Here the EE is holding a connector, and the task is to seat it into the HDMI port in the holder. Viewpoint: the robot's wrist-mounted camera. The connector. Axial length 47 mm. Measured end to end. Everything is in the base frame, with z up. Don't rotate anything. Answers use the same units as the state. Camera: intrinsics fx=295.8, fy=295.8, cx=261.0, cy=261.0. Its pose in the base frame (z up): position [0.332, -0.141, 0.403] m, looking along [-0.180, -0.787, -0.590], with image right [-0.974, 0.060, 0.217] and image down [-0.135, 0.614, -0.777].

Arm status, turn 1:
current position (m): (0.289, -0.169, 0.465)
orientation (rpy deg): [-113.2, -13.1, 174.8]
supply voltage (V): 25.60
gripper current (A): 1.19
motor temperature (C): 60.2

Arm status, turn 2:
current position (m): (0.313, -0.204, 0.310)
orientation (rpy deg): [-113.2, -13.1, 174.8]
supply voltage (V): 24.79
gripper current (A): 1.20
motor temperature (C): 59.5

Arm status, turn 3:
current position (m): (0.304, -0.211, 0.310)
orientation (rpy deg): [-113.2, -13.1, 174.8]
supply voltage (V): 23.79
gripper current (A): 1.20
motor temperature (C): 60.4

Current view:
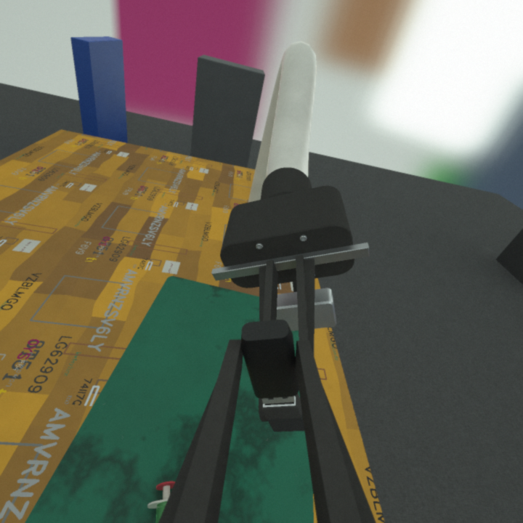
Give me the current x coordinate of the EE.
0.304 m
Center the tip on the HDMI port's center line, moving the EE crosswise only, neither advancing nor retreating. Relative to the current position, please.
(0.001, -0.003, -0.001)
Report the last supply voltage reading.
23.79 V
